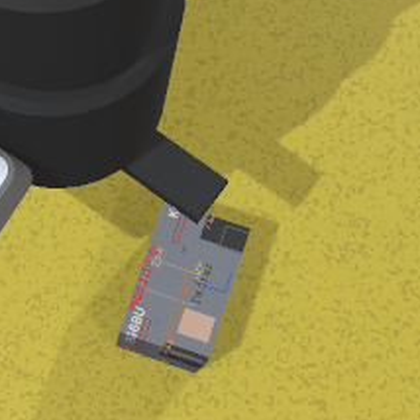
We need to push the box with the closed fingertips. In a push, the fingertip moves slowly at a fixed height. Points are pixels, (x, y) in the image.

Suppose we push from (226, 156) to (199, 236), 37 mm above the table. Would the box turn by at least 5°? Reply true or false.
false
